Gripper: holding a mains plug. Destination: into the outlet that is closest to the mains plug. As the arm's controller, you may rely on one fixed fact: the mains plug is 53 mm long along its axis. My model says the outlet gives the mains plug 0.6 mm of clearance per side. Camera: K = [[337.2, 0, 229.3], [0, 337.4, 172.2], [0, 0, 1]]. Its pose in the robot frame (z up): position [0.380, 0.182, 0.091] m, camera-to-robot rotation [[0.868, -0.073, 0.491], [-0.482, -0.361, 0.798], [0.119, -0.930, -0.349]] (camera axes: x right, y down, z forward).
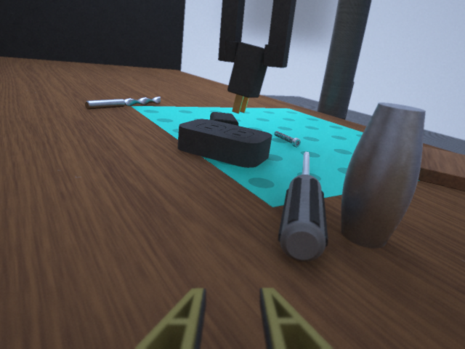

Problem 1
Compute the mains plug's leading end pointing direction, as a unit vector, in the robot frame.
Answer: [-0.13, 0.05, -0.99]
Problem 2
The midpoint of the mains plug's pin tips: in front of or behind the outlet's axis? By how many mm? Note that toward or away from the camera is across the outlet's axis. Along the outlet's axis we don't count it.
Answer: Hard to tell from this view: somewhere between 20.0 mm in front and 4.0 mm in front. I'd look again from closer, or from another side.
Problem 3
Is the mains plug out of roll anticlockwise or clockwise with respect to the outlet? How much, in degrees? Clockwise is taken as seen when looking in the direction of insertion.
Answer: Unclear from this view: somewhere between 8.0° clockwise and 20.0° anticlockwise. I'd look again from closer, or from another side.
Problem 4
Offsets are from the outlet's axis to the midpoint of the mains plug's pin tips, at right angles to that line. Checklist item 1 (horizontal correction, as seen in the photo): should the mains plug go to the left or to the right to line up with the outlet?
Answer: Right
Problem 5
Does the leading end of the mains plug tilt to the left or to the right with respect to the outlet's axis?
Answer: Left
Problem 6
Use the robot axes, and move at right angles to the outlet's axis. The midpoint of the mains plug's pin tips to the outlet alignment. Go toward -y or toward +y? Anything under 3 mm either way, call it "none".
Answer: +y
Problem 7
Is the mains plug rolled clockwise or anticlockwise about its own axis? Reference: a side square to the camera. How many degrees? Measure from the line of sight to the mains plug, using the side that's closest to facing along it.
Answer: Unclear from this view: probably between 34.0° clockwise and 6.0° clockwise. A closer look or another angle would help.
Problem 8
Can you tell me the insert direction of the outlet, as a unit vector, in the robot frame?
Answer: [0.00, 0.00, -1.00]
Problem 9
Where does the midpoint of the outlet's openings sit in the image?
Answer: (239, 133)
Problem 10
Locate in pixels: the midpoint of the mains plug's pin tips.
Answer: (238, 112)
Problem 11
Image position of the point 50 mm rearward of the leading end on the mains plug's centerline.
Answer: (254, 51)
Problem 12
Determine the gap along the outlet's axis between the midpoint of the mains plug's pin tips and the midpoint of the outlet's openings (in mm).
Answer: 19.2 mm
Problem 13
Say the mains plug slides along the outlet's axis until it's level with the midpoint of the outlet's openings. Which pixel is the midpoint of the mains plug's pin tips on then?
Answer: (235, 134)
